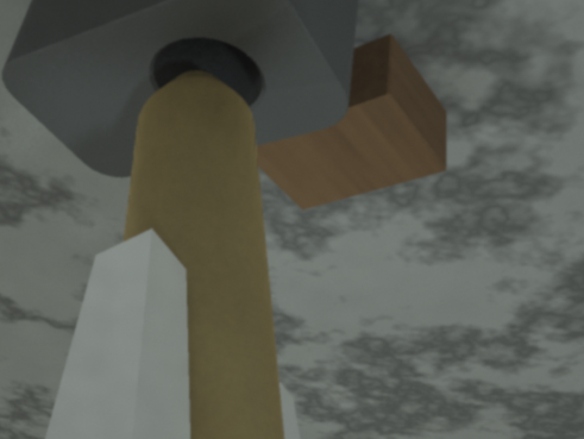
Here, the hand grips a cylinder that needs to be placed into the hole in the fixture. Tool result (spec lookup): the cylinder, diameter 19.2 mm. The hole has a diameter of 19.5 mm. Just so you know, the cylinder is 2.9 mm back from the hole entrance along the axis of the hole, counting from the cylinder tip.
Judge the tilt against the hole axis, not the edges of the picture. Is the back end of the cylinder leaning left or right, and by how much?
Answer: Right, 6°
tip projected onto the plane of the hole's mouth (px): [199, 83]
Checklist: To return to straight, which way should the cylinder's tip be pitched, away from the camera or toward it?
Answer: The tip should be pitched 20° toward the camera.
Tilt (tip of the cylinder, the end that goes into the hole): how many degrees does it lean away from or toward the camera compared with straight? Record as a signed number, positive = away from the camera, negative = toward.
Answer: 20°
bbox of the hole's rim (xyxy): [152, 40, 261, 118]
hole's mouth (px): [206, 81]
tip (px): [196, 95]
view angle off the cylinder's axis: 30°
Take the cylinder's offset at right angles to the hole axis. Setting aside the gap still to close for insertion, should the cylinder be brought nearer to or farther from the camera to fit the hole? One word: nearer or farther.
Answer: nearer
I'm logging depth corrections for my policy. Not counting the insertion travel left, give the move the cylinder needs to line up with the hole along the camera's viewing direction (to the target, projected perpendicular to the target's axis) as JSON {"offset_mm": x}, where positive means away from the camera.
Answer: {"offset_mm": -1}
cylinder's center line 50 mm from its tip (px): [194, 298]
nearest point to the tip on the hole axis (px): [204, 93]
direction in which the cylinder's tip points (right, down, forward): [0.00, -0.64, 0.77]
